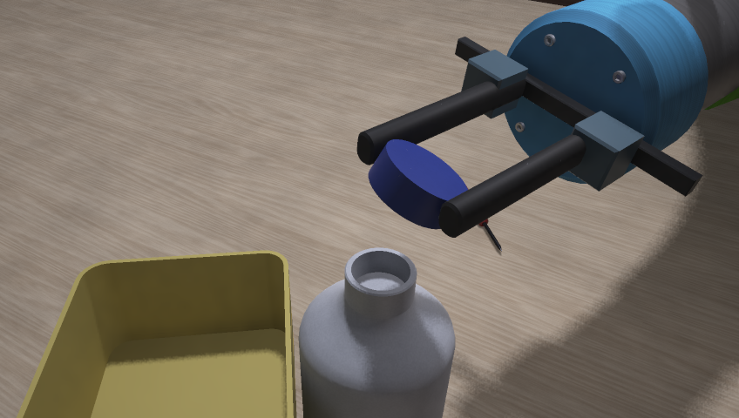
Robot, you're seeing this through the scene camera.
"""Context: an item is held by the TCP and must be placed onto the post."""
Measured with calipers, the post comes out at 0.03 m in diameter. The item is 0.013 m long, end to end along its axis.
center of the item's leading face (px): (409, 196)
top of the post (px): (380, 269)
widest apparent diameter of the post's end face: 69 px
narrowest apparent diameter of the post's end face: 46 px
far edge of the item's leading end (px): (408, 174)
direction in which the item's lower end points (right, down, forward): [-0.50, 0.73, 0.46]
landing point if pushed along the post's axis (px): (401, 276)
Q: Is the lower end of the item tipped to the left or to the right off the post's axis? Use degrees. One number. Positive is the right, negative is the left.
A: -28
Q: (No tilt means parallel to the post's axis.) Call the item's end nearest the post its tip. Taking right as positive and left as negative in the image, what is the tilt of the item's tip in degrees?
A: -28°
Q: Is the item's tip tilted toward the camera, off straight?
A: Yes.
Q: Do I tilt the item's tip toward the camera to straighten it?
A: No.
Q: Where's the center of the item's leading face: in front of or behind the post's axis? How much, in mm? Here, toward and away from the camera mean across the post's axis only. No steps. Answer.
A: in front, 3 mm
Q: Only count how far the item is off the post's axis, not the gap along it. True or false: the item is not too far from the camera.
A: True
